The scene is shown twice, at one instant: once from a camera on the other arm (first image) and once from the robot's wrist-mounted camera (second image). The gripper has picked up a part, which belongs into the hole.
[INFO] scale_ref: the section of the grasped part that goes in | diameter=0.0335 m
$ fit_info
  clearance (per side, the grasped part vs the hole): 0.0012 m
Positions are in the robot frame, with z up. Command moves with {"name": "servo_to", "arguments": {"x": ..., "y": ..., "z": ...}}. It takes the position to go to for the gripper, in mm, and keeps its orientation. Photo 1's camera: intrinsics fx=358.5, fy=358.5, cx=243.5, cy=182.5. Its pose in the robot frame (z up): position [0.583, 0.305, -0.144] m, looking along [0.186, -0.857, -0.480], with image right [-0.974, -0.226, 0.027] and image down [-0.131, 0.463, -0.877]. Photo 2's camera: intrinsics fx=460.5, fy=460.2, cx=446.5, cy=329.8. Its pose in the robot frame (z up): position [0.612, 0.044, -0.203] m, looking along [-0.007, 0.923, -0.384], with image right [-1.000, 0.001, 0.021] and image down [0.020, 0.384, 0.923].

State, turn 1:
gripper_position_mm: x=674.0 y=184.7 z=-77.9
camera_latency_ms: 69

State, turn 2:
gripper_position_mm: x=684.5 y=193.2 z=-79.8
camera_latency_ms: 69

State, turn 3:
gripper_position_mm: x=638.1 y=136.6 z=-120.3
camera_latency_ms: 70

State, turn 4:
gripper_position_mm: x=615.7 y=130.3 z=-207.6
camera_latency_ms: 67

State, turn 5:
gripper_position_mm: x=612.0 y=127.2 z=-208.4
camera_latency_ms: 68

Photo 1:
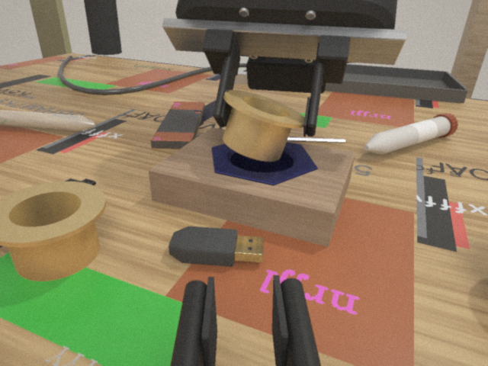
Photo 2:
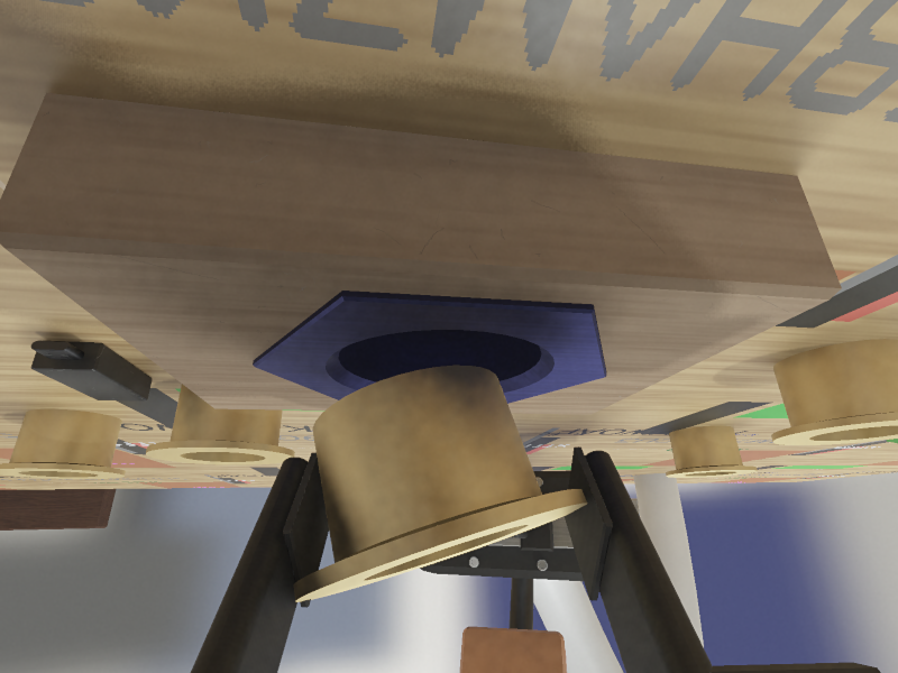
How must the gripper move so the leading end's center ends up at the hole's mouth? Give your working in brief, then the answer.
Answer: Now at x=612.0 y=127.2 z=-208.4
Move by x=-5.7 y=-2.4 z=-6.3
x: 612.0 - 5.7 = 606.3
y: 127.2 - 2.4 = 124.8
z: -208.4 - 6.3 = -214.7
Answer: {"name": "servo_to", "arguments": {"x": 606.3, "y": 124.8, "z": -214.7}}
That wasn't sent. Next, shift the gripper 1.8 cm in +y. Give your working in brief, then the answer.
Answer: Now at x=612.0 y=127.2 z=-208.4
Move by x=0.0 y=18.0 z=0.0
x: 612.0 + 0.0 = 612.0
y: 127.2 + 18.0 = 145.2
z: -208.4 + 0.0 = -208.4
Answer: {"name": "servo_to", "arguments": {"x": 612.0, "y": 145.2, "z": -208.4}}
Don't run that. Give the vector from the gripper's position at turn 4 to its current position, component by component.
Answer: x=-3.7 y=-3.1 z=-0.8
